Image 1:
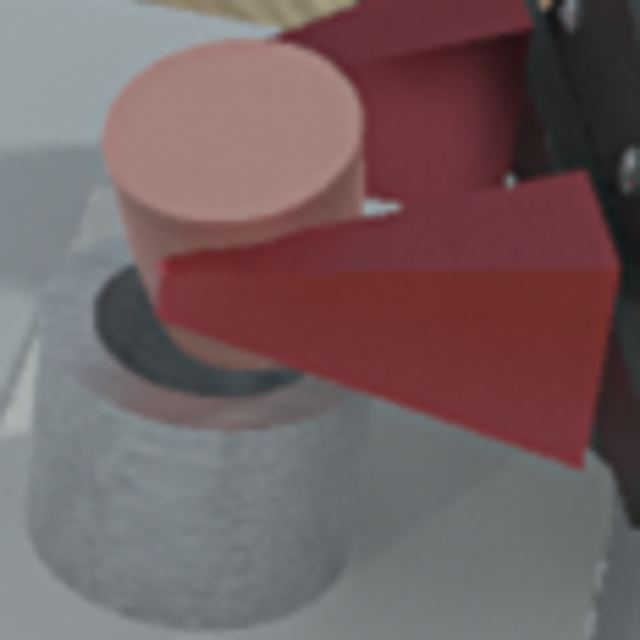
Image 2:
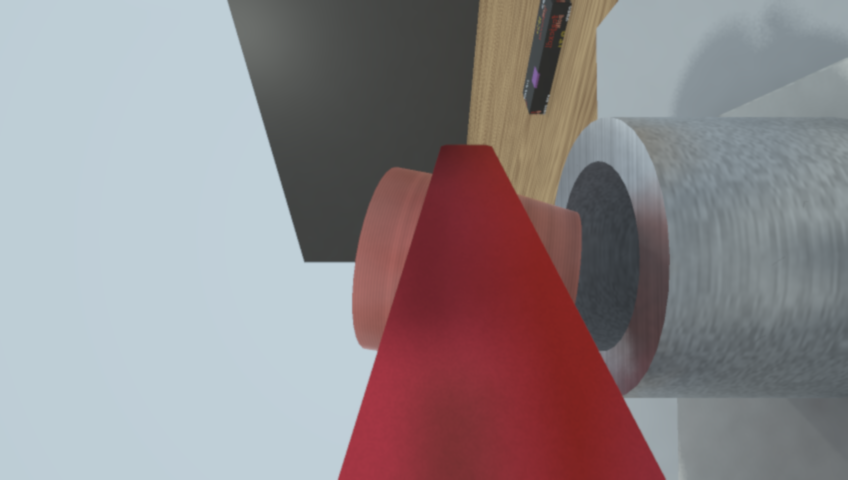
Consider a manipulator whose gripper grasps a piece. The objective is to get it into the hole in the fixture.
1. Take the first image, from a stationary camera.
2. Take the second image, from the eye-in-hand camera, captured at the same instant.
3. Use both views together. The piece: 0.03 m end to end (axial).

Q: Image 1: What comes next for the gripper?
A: Tilt the piece's rear end 10° right and 10° away from the camera, pivoting on its leading end. Shift the piece 5 mm left. Then guide it straight in.
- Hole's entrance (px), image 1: (211, 322)
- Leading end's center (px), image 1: (255, 297)
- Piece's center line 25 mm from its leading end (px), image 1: (235, 156)
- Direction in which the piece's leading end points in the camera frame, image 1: [0.13, 0.72, 0.68]
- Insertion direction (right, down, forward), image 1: [-0.07, 0.82, 0.57]
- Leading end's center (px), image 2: (563, 287)
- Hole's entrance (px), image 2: (592, 255)
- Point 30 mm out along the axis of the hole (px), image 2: (406, 255)
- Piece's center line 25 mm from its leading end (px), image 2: (413, 262)
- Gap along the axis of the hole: 5 mm
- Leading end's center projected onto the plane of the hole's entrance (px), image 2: (593, 287)
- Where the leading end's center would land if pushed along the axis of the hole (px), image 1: (252, 327)

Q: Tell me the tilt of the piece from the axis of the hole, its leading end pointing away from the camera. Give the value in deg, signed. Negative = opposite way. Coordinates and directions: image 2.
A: -11

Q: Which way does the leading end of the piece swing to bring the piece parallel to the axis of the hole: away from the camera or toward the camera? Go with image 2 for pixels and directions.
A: Away
